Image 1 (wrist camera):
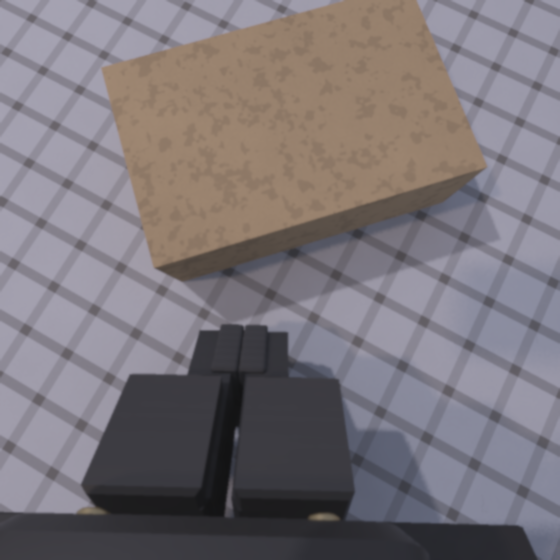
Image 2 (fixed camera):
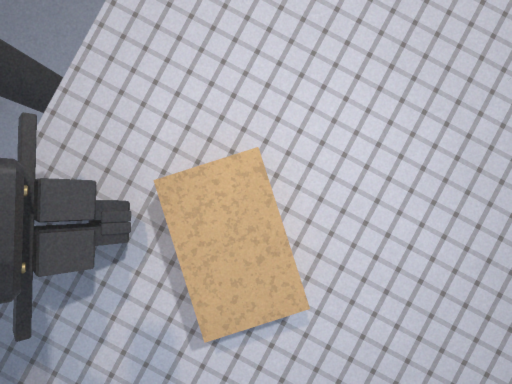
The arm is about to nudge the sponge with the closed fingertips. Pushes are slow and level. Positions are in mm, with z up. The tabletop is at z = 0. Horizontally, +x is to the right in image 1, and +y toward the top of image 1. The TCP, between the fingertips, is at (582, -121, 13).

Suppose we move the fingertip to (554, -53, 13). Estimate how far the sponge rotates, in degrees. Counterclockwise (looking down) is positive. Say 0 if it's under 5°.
-41
